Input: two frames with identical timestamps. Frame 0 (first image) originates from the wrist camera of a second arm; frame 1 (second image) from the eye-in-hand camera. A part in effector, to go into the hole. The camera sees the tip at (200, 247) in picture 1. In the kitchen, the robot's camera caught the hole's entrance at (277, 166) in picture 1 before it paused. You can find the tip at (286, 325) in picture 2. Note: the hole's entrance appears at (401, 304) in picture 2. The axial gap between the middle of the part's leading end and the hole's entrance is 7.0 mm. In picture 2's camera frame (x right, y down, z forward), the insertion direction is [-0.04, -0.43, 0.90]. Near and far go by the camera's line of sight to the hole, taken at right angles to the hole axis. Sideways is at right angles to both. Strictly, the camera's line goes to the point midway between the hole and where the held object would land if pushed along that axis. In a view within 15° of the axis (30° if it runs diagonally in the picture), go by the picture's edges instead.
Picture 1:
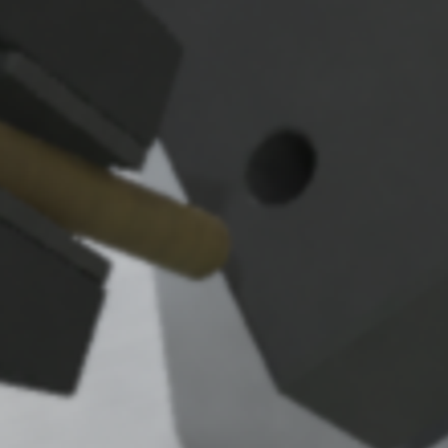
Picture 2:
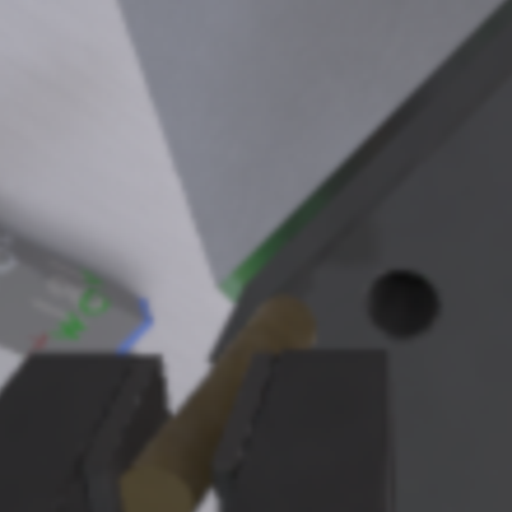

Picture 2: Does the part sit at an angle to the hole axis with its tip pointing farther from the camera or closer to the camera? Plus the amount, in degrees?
closer, 3 deg
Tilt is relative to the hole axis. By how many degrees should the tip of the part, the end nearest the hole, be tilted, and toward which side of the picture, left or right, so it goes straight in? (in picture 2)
7° to the left
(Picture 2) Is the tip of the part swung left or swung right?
It's swung right.
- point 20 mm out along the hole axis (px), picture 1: (164, 78)
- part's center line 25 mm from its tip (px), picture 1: (31, 177)
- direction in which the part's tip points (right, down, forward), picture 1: [0.40, 0.12, 0.91]
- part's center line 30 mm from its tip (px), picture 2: (185, 461)
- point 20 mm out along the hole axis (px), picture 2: (384, 382)
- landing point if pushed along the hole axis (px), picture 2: (296, 300)
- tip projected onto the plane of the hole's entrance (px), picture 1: (239, 273)
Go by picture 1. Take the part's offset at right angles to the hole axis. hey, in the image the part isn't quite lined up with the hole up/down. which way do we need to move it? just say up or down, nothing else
up
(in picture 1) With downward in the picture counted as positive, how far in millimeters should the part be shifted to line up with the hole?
-10 mm
